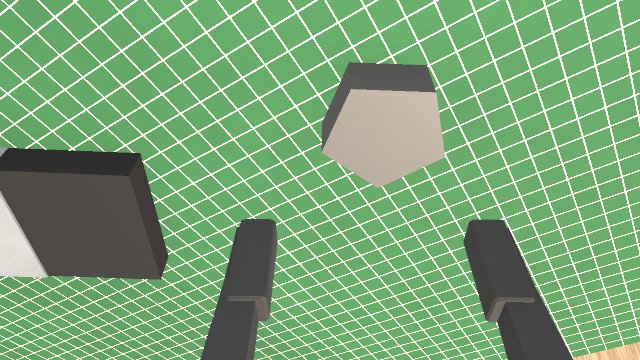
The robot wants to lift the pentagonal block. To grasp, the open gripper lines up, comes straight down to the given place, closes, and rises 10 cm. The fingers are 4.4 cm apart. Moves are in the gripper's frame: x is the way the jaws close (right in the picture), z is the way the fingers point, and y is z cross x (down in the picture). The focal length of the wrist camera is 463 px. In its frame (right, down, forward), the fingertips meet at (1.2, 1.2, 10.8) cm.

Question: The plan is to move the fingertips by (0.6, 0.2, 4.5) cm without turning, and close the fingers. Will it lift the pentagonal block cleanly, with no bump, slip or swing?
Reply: Yes
